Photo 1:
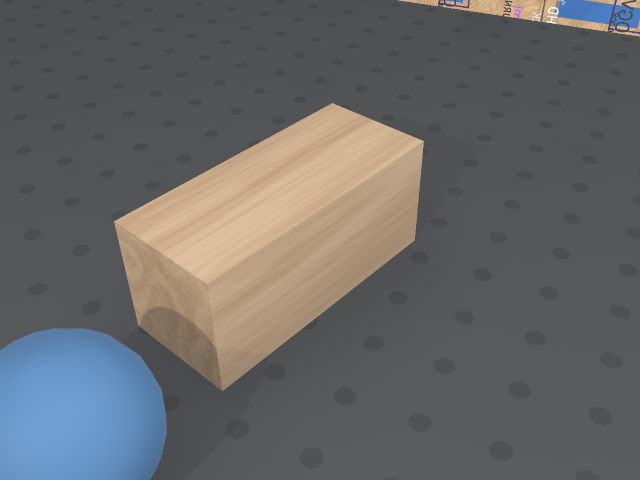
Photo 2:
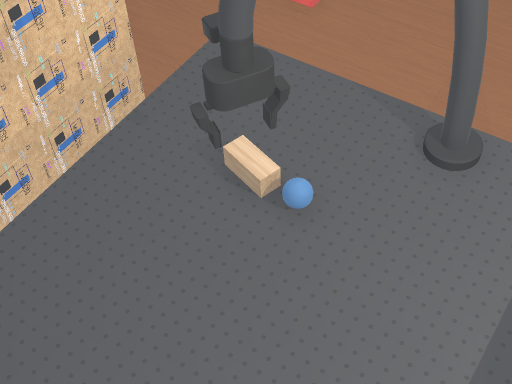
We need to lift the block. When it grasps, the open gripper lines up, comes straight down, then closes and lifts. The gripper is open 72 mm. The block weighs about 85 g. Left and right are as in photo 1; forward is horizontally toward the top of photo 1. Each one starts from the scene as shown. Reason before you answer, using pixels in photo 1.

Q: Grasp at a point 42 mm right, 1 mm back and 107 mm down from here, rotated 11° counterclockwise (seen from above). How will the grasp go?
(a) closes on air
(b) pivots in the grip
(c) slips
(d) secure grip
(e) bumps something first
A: Open fingertips: (209, 171) and (370, 269)
Their height above the table: 26 mm
Way in: clear.
The fingers overlap it by 14 mm from their tips.
Width at the pads: 39 mm
Once gripped, the pads press on it head-on.
Weight: about 85 g
Center of mass: (283, 232), 1 mm horizontally from the middle of where it's gripped
The pads can hold that.
Answer: d

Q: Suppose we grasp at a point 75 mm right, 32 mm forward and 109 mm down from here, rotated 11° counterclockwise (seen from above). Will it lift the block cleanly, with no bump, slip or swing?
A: Open fingertips: (310, 126) and (470, 204)
Their height above the table: 25 mm
Way in: clear.
The fingers overlap it by 16 mm from their tips.
Width at the pads: 38 mm
Once gripped, the pads press on it head-on.
Weight: about 85 g
Center of mass: (283, 232), 43 mm horizontally from the middle of where it's gripped
The pads can hold that.
Answer: Yes
